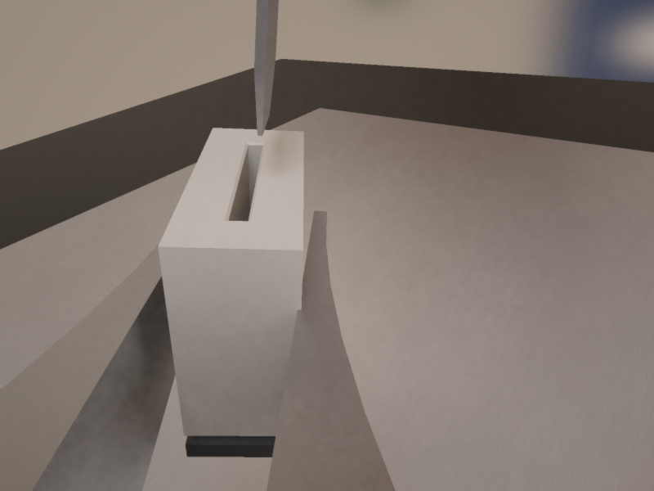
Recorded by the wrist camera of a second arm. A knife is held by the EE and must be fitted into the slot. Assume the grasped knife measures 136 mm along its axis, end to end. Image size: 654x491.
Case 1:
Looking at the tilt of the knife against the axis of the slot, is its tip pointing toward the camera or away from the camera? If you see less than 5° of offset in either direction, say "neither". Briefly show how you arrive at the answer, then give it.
If it were straight, the knife would be seen about 72° from end-on
It's seen about 79° from end-on
Its rear end leans 79 - 72 = 7° away from the camera, so its tip points toward the camera
Answer: toward
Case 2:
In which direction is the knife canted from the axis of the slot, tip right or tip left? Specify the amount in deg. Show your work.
Tip at [264, 124]
10 mm back along its center line: [267, 44]
If it were straight, that would be at [263, 45]
The difference has a component of 4.6 px right
At about 8.01 px/mm, that's 4.6 / 8.01 = 0.6 mm
Its rear end leans asin(0.6 / 10) = 3° that way, so its tip points left
Answer: 3° left
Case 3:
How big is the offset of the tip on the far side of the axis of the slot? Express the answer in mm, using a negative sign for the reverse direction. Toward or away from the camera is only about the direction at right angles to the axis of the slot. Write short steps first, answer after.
Tip at [264, 124], slot at [248, 175]
Gap along the axis ≈ 6.2 mm
Pushed straight in, it lands at [264, 167]
Its miss has a component of 7.9 px away from the camera
Scale that way ≈ 2.88 px/mm
Offset = 7.9 / 2.88 = 2.7 mm
Answer: 2.7
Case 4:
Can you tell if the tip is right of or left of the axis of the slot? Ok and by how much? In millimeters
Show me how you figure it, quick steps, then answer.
Tip at [264, 124], slot at [248, 175]
Gap along the axis ≈ 6.2 mm
Pushed straight in, it lands at [264, 167]
Its miss has a component of 16.6 px right
Scale that way ≈ 7.29 px/mm
Offset = 16.6 / 7.29 = 2.3 mm
Answer: 2.3 mm right
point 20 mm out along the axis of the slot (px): [243, 15]
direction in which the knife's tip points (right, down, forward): [-0.09, 0.91, 0.40]
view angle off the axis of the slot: 66°
